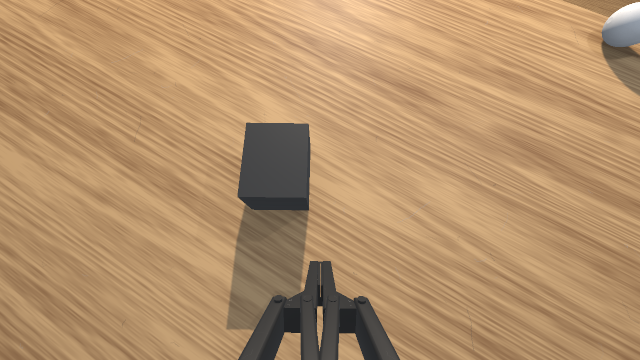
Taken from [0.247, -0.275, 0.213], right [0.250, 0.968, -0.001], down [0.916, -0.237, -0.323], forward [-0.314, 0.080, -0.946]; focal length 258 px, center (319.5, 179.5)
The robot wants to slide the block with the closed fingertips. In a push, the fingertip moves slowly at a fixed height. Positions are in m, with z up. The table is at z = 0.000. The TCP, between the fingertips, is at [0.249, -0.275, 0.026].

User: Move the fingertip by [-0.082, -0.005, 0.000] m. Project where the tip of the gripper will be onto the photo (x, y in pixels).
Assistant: [288, 165]

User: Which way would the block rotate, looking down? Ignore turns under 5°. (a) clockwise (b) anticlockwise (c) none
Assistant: b

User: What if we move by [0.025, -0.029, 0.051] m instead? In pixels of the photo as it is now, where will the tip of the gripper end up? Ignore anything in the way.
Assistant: [272, 345]
